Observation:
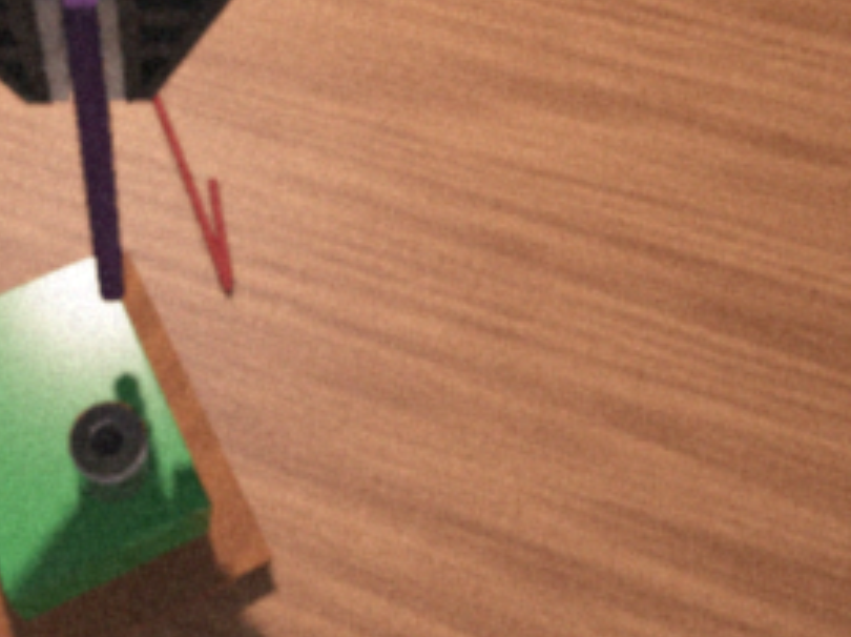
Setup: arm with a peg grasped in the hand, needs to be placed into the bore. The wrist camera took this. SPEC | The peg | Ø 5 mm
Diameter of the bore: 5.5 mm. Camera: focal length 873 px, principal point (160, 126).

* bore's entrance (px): (107, 439)
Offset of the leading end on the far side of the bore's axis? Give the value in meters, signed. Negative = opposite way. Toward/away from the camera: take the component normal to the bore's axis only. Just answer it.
0.0227
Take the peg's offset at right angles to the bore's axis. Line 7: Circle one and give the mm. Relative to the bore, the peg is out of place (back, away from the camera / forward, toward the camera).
Back, away from the camera, 22.7 mm
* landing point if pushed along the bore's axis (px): (112, 303)
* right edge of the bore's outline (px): (124, 435)
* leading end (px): (111, 292)
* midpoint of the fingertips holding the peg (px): (90, 75)
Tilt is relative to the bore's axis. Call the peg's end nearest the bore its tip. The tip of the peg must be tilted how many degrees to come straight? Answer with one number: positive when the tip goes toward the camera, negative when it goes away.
-9°
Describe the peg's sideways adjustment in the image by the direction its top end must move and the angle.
Left, 2°
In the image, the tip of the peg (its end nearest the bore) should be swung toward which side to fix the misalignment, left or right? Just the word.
right
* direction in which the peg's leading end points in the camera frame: [0.02, 0.71, 0.70]
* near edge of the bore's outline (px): (110, 456)
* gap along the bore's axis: 0.0045 m
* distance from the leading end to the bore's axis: 0.0232 m
